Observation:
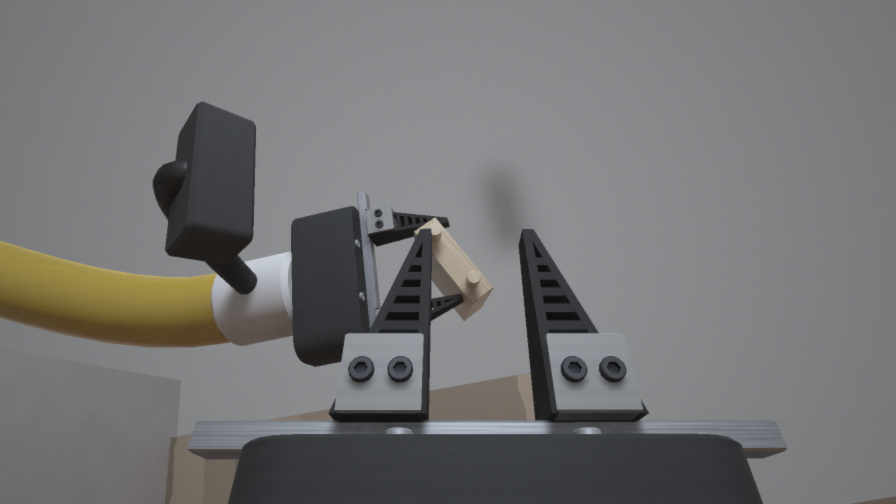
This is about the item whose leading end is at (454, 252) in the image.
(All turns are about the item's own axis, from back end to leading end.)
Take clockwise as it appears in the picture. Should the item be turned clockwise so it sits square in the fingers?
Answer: yes

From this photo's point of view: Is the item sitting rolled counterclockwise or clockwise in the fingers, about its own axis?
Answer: counterclockwise

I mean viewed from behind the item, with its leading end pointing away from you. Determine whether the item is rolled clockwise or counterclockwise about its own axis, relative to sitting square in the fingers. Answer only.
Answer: clockwise
